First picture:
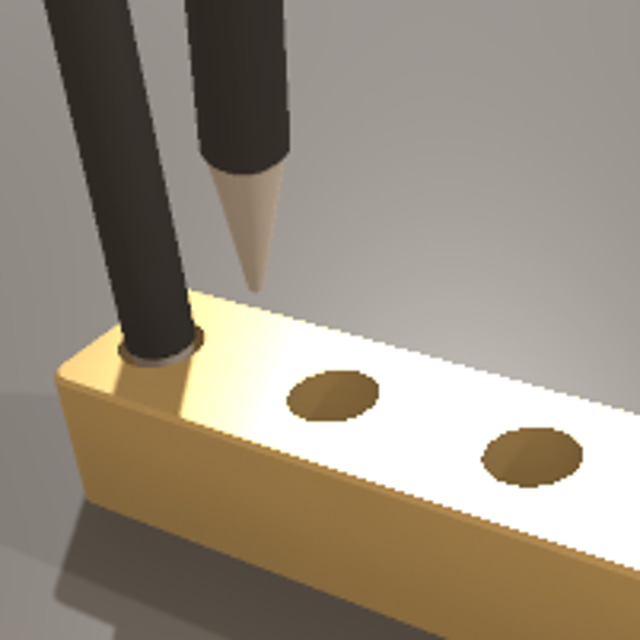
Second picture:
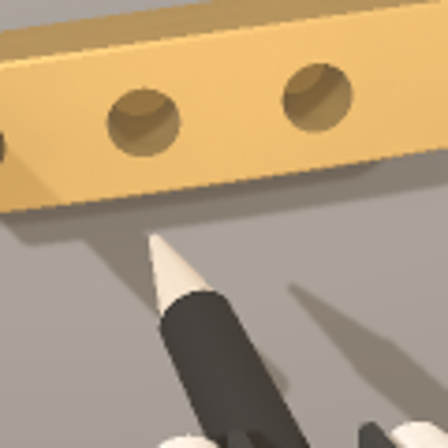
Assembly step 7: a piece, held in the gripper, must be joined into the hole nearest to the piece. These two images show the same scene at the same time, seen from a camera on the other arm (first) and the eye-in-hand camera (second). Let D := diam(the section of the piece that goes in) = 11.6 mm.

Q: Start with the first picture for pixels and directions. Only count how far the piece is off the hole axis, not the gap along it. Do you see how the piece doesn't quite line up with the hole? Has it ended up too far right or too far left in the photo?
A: It's ended up too far left.
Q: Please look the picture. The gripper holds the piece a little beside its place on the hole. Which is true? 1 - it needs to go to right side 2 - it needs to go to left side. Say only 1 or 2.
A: 1
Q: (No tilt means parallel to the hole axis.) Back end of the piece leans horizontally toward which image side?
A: Right
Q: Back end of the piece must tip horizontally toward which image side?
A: Left
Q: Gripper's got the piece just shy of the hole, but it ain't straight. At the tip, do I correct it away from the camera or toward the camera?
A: Toward
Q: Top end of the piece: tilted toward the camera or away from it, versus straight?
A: Toward
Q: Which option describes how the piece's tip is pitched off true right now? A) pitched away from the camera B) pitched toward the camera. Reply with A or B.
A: A
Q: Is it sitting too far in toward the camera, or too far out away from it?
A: Too far in toward the camera
